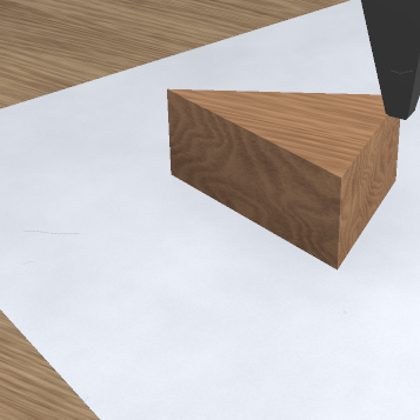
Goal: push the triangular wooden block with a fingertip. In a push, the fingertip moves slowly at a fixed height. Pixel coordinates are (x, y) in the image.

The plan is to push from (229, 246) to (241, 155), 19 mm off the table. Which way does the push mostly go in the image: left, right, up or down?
up

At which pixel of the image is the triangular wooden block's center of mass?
(300, 163)

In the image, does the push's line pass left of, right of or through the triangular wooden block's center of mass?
Left of it

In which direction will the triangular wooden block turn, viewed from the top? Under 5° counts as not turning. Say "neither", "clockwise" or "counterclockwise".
clockwise
